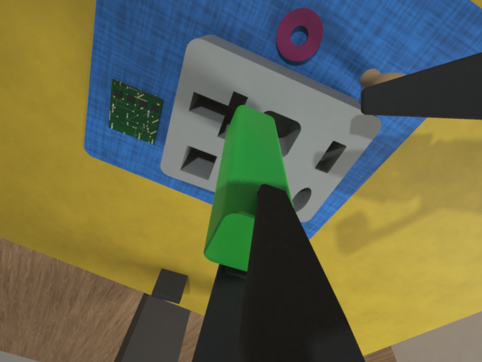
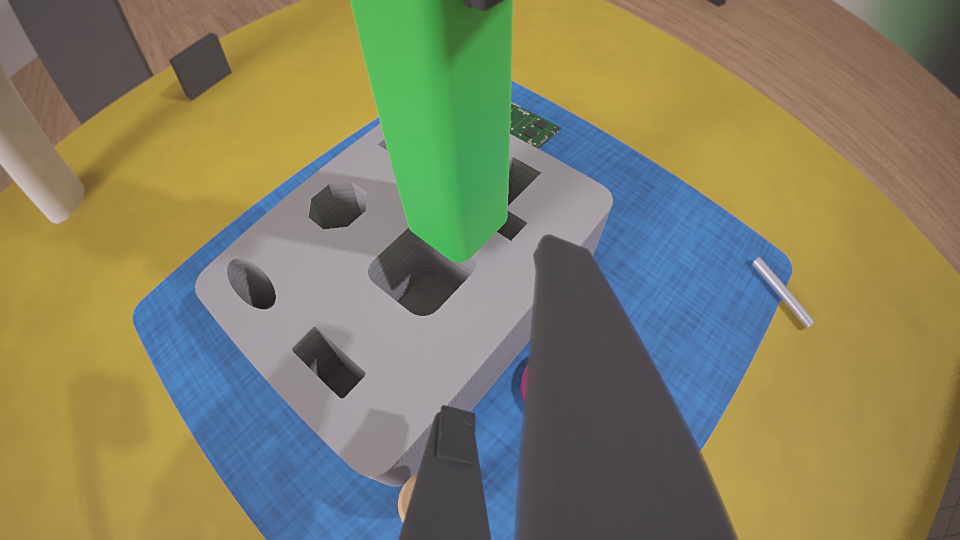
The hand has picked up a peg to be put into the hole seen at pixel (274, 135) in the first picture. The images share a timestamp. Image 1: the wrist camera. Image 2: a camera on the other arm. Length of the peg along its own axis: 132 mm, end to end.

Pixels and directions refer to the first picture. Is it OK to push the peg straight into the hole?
No. Tilt the peg's back end 3° left, pivoting on its leading end. Shift the peg 23 mm right and 11 mm farther from the camera. Then push it straight in.
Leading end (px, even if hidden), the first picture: (249, 128)
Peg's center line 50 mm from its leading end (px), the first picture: (249, 156)
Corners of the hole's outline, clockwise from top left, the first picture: (264, 107), (304, 124), (284, 159), (247, 145)
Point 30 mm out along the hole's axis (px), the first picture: (276, 149)
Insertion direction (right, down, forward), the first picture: [0.08, -0.56, 0.82]
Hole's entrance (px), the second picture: (421, 266)
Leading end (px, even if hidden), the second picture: (457, 220)
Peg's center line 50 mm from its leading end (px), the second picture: (448, 143)
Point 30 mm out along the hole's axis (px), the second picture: (414, 227)
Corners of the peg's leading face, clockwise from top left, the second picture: (405, 225), (455, 180), (510, 216), (460, 266)
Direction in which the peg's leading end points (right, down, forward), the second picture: [0.03, 0.49, 0.87]
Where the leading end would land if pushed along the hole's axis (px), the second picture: (458, 231)
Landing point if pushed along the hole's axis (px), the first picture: (250, 125)
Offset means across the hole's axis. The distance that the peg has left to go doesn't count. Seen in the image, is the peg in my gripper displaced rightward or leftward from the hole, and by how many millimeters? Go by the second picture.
Rightward, 19 mm
